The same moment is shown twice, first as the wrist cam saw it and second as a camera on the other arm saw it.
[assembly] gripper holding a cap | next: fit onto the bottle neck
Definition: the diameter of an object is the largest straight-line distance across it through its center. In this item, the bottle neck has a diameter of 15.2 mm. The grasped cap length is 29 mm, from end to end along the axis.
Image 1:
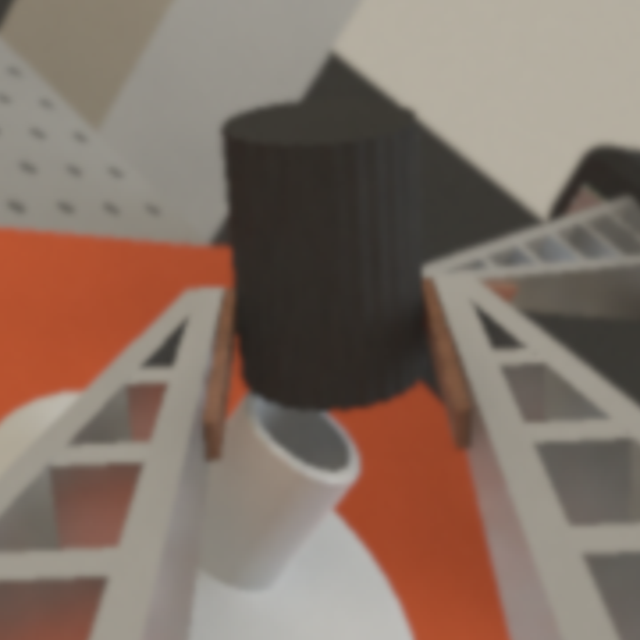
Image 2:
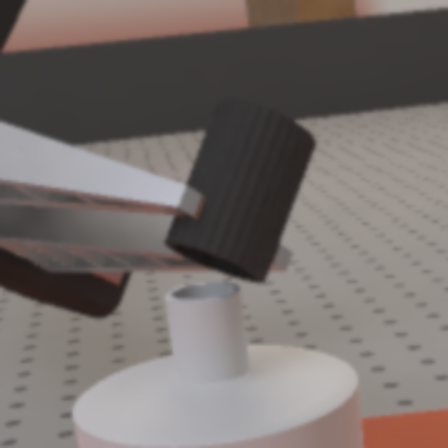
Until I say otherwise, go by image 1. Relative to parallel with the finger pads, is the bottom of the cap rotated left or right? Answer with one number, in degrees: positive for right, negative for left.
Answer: 0
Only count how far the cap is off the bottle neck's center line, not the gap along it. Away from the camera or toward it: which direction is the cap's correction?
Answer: Toward the camera.
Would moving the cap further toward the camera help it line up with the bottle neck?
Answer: Yes
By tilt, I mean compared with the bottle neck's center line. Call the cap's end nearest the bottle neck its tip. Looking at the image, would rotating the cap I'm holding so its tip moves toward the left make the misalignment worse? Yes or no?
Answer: No
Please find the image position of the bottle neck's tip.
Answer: (303, 431)
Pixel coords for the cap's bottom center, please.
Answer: (332, 368)
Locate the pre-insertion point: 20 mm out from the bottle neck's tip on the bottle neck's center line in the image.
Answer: (402, 291)
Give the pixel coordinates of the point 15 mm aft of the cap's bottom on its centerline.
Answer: (325, 243)
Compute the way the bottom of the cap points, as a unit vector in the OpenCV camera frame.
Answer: [0.06, 0.96, 0.28]
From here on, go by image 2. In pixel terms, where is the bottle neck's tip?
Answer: (202, 291)
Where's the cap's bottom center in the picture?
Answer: (214, 262)
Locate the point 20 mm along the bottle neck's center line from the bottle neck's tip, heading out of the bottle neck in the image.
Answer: (188, 189)
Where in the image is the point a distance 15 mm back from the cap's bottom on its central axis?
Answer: (241, 191)
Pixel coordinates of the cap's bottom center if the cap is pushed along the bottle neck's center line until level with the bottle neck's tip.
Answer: (218, 293)
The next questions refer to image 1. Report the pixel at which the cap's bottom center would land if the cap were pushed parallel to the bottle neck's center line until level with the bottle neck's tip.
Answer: (304, 409)
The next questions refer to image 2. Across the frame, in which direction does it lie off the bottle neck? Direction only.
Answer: right
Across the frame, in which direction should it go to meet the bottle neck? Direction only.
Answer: left
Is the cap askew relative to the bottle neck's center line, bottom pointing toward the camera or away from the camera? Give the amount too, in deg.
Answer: 22° toward
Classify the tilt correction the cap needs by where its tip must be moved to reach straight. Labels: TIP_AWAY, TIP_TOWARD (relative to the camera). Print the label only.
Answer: TIP_AWAY
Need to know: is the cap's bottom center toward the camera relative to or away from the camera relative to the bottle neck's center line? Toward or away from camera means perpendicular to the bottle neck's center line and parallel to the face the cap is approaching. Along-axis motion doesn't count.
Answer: Toward
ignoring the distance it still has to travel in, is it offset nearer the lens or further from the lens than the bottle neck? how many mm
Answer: nearer the lens, 3.7 mm
